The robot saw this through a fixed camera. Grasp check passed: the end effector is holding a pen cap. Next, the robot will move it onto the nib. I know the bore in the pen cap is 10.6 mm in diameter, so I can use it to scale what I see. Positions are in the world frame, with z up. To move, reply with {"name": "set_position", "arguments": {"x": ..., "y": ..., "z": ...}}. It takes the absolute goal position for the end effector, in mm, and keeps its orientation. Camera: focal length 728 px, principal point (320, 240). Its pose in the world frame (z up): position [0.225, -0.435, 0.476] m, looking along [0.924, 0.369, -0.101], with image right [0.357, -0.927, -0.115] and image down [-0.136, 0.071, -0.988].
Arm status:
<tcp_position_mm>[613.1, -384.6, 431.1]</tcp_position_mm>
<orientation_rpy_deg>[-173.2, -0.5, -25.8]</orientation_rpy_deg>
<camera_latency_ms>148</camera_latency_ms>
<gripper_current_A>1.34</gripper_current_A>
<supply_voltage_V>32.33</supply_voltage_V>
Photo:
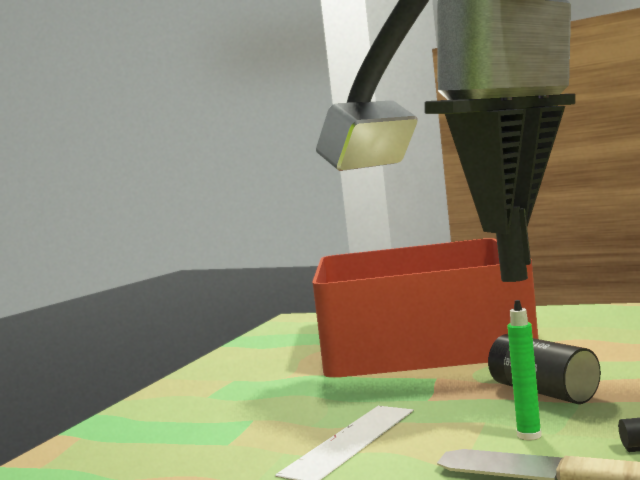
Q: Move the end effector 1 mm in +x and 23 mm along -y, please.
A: {"name": "set_position", "arguments": {"x": 614.1, "y": -407.6, "z": 431.1}}
